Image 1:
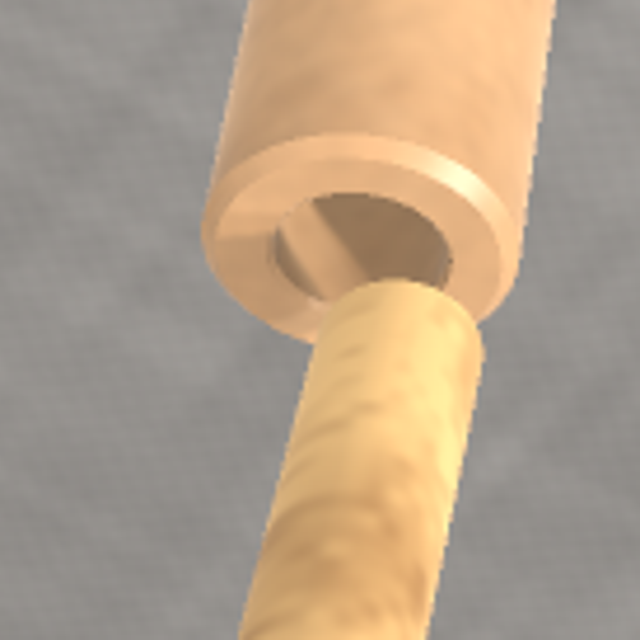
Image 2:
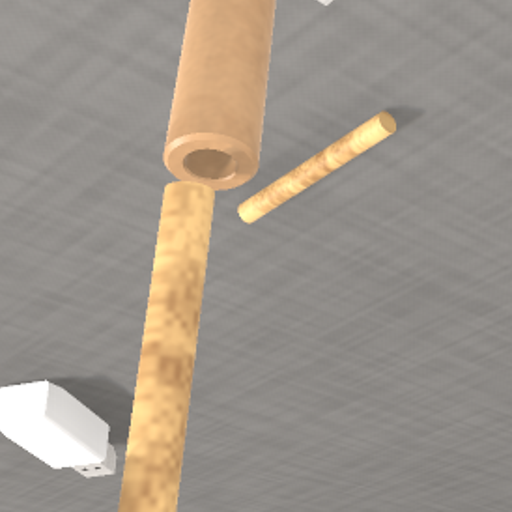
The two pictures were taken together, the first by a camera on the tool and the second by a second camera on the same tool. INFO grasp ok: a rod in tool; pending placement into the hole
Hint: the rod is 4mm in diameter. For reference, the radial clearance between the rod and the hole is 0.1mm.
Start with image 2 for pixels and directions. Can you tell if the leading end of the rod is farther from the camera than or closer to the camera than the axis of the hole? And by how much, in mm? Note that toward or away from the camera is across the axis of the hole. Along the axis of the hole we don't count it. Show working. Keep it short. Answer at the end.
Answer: Image 2: tip at (189, 190), hole at (210, 165)
Image 1: tip at (399, 350), hole at (358, 257)
Let g be the gap along the axis, d the offset away from image 2's camera, and s the offset to the right in image 2
s ≈ -1.4 mm
In image 2 it looks 2.2 mm out along the axis: 0.81 g + 0.58 d + 0.01 s = 2.2
In image 1 it looks 2.0 mm out along the axis: 0.76 g - 0.64 d + 0.1 s = 2.0
Solving: g = 2.8 mm, d = -0.1 mm
Answer: closer, 0.1 mm
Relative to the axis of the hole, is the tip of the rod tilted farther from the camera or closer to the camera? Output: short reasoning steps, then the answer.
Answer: If it were straight, the rod would be seen about 56° from end-on
It's seen about 69° from end-on
Its tail end leans 69 - 56 = 13° farther from the camera, so its tip points closer to the camera
Answer: closer
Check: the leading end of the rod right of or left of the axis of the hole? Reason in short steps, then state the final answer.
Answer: Tip at (189, 190), hole at (210, 165)
Gap along the axis ≈ 2.8 mm
Pushed straight in, it lands at (194, 163)
Its miss has a component of 16.6 px left
Scale that way ≈ 12.28 px/mm
Offset = 16.6 / 12.28 = 1.4 mm
Answer: left
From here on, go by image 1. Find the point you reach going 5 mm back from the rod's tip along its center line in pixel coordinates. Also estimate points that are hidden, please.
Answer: (368, 484)
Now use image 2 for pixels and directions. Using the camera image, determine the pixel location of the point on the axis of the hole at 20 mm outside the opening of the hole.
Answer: (178, 394)
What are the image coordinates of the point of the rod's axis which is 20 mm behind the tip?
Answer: (155, 448)
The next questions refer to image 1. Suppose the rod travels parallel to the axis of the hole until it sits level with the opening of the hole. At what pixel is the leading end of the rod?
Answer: (413, 261)
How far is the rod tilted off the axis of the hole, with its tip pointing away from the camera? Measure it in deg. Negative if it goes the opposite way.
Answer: 13
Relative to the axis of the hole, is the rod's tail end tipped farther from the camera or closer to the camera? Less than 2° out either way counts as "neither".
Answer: closer
